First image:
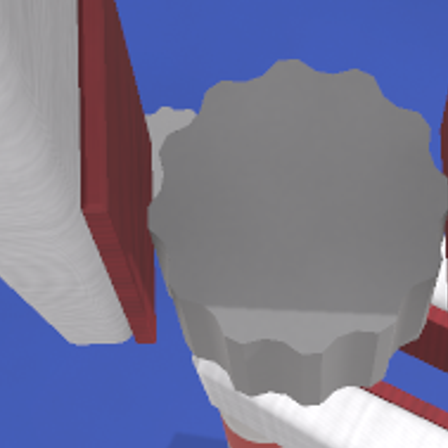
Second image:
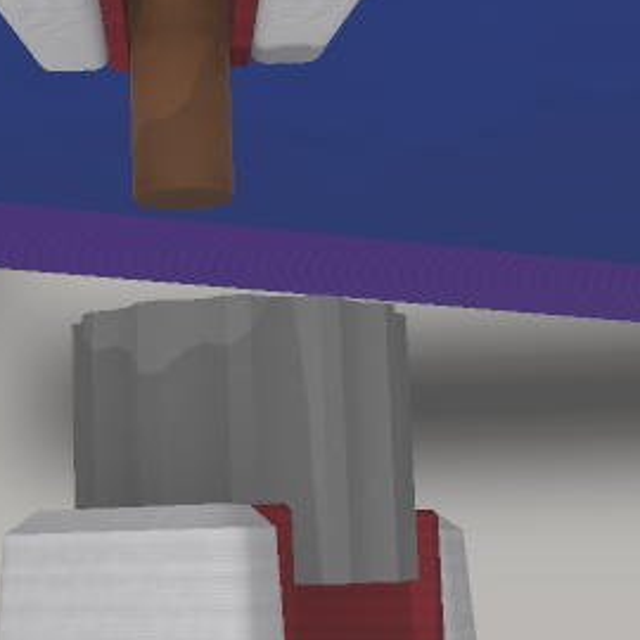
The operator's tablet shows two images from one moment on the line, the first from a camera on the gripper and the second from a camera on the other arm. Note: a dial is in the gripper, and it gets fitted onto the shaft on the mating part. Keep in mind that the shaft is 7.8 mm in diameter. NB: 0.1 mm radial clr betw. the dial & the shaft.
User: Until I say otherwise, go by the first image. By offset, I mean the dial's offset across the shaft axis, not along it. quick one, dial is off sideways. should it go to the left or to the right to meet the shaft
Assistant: to the left
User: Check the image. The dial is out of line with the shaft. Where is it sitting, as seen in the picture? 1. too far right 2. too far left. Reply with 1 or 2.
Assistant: 1
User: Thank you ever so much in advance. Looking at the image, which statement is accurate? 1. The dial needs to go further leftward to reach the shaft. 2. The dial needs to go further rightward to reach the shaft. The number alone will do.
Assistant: 1
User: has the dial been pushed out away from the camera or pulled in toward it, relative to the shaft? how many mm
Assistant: pulled in toward the camera, 7.1 mm
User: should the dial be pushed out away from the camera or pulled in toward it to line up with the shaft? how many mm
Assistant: pushed out away from the camera, 7.1 mm
